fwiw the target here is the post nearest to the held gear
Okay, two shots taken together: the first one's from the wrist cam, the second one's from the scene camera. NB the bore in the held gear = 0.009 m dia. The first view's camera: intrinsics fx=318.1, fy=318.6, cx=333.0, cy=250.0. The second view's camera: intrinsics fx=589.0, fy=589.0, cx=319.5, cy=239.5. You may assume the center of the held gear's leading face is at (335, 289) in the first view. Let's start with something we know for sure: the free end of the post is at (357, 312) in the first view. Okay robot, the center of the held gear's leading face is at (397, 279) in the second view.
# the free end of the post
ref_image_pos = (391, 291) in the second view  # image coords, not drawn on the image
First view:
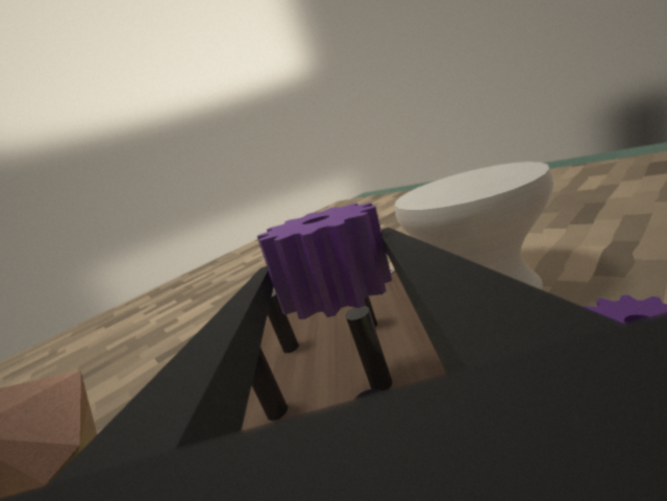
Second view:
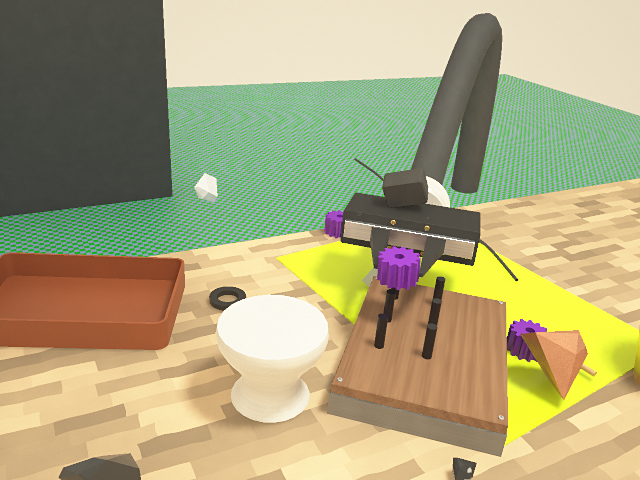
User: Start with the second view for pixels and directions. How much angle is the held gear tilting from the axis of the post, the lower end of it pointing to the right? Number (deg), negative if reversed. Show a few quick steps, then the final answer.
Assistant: Lower end at (397, 279)
20 mm back along its center line: (399, 259)
If it were straight, that would be at (400, 259)
The difference has a component of 1.4 px to the left
At about 1.13 px/mm, that's 1.4 / 1.13 = 1.2 mm
Its tail end leans asin(1.2 / 20) = 3° that way, so its lower end points to the right
Answer: 3
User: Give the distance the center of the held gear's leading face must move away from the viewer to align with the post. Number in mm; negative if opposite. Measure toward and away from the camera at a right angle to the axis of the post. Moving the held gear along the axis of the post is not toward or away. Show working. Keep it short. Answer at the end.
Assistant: The second view: lower end at (397, 279), post at (391, 291)
The first view: lower end at (335, 289), post at (357, 312)
Let g be the gap along the axis, d the offset away from the second view's camera, and s the offset to the right in the second view
s ≈ 4.2 mm
In the second view it looks 12.2 mm out along the axis: 0.85 g + 0.52 d = 12.2
In the first view it looks 9.3 mm out along the axis: 0.88 g - 0.47 d = 9.3
Solving: g = 12.3 mm, d = 3.3 mm
Answer: -3.3
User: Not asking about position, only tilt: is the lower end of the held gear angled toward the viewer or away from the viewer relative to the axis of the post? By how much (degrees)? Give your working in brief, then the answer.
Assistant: If it were straight, the held gear would be seen about 60° from end-on
It's seen about 59° from end-on
Its tail end leans 60 - 59 = 1° toward the viewer, so its lower end points away from the viewer
Answer: 1° away
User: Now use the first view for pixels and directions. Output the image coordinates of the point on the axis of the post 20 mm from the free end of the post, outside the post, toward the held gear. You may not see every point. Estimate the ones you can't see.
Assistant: (339, 260)
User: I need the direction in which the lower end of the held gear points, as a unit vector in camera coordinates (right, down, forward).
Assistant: [0.25, 0.93, 0.26]
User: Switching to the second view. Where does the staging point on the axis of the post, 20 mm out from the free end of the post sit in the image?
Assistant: (393, 272)
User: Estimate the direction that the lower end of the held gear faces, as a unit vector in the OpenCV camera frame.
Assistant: [0.00, 0.88, 0.47]
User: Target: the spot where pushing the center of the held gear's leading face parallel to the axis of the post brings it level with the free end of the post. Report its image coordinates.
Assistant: (395, 290)
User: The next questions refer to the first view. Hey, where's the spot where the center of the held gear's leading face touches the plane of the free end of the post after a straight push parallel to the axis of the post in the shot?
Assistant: (346, 321)
